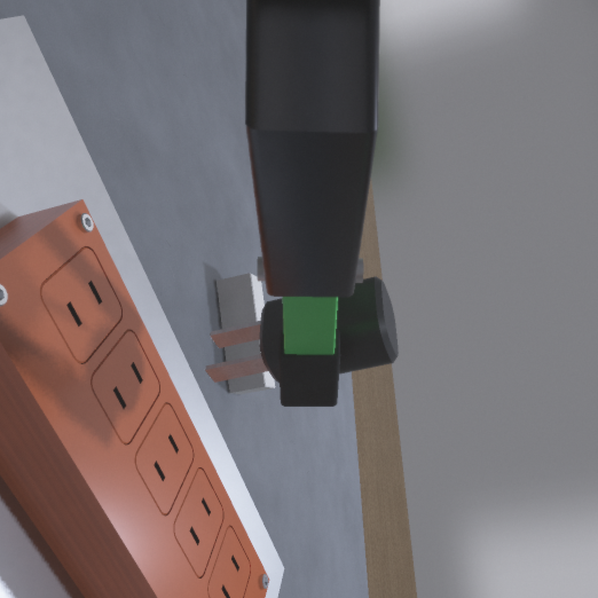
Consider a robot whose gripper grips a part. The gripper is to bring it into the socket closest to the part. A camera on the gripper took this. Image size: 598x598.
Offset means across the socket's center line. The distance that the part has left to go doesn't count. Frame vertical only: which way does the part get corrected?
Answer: Toward the bottom
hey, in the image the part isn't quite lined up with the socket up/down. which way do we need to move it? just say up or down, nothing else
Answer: down
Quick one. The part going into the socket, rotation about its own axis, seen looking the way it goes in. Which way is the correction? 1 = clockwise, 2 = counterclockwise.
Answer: 1
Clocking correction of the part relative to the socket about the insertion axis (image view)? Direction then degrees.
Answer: CW 21 deg
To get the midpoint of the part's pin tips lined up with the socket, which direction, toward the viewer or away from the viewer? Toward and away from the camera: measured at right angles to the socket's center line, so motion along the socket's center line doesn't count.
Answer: toward
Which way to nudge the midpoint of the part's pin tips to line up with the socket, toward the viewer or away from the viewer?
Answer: toward
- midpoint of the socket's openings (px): [128, 385]
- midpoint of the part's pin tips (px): [211, 357]
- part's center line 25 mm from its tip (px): [291, 339]
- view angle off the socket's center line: 58 degrees
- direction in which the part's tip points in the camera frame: [-0.96, 0.21, 0.20]
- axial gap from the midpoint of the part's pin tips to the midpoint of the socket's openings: 24.3 mm
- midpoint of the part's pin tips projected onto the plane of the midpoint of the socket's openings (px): [138, 371]
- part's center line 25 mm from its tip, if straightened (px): [291, 341]
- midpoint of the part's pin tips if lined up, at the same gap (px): [203, 370]
